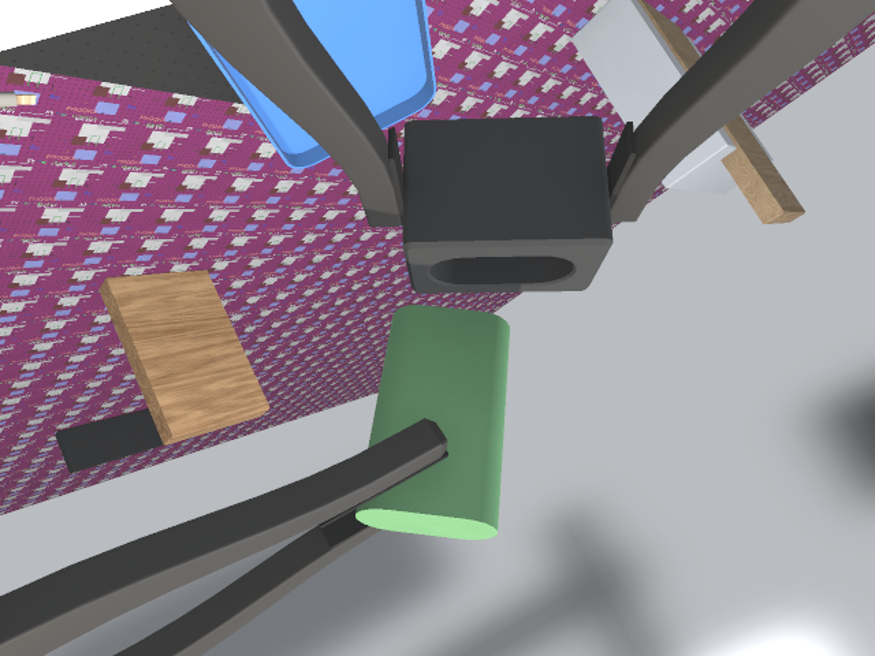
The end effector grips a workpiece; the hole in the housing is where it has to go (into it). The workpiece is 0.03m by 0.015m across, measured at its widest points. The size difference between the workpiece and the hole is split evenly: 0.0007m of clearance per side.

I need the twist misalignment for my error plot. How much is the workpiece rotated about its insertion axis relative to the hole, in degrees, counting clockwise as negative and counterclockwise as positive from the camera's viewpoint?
-3°

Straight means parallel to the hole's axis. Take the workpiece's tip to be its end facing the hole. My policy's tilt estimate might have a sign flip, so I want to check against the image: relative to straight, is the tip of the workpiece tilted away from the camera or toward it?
The tip is tilted away from the camera.

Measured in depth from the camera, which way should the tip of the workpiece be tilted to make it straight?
Toward the camera

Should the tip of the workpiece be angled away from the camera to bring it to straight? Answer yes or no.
no

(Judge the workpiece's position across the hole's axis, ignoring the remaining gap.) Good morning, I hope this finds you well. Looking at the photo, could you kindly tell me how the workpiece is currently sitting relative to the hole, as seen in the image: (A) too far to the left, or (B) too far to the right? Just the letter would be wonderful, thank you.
A

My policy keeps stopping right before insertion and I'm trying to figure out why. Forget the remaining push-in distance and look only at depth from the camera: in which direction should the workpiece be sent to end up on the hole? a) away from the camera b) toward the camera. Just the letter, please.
b

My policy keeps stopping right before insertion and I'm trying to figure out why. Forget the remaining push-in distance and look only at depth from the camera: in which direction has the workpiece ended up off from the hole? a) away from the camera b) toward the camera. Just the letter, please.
a

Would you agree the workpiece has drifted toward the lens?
No

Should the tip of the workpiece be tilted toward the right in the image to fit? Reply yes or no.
no

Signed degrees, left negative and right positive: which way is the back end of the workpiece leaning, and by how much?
-6°

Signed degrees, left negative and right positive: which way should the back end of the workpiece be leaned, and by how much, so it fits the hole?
+6°
